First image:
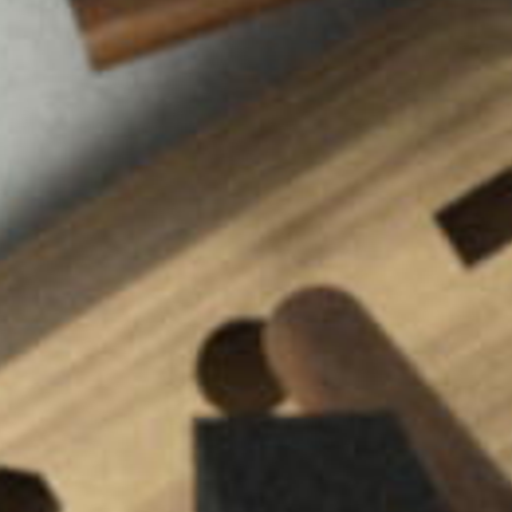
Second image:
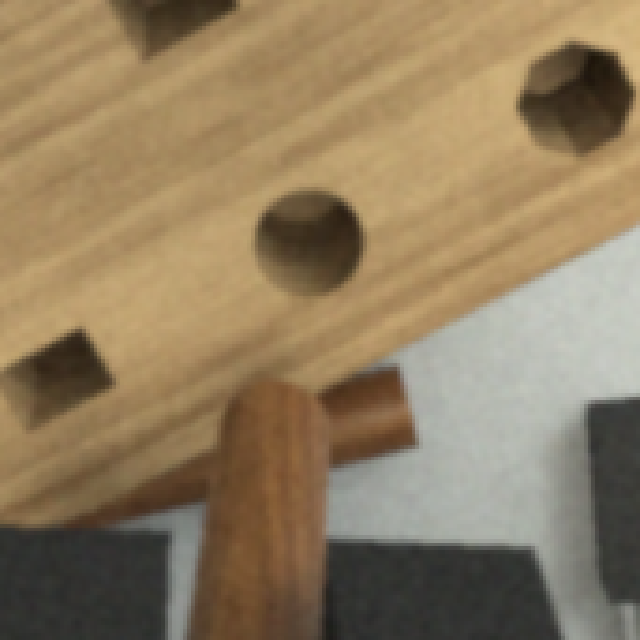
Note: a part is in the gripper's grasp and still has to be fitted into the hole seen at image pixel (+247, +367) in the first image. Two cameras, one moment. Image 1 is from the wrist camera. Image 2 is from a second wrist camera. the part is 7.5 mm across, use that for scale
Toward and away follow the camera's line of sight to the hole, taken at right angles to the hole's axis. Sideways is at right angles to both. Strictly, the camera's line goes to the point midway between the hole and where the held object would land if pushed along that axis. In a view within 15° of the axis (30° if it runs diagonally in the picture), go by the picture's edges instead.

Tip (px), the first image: (318, 337)
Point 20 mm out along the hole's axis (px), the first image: (281, 450)
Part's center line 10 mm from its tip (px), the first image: (349, 378)
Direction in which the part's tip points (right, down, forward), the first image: [-0.04, -0.24, 0.97]
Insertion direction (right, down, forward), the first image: [0.02, -0.24, 0.97]
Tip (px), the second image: (274, 432)
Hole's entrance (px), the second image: (308, 243)
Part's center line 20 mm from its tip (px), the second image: (262, 547)
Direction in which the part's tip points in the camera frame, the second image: [0.10, -0.35, 0.93]
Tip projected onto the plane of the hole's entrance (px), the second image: (267, 343)
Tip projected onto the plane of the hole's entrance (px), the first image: (282, 267)
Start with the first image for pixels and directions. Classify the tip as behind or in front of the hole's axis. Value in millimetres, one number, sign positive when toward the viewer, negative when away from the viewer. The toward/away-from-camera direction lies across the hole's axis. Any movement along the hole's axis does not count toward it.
+6.1
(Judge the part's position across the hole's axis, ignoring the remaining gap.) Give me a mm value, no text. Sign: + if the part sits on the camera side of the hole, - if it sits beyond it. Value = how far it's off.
6.1
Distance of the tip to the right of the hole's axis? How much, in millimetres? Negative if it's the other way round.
+5.5
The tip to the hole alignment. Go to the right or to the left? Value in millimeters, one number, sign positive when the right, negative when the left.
-5.5
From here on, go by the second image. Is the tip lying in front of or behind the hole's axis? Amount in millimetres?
7.3 mm behind
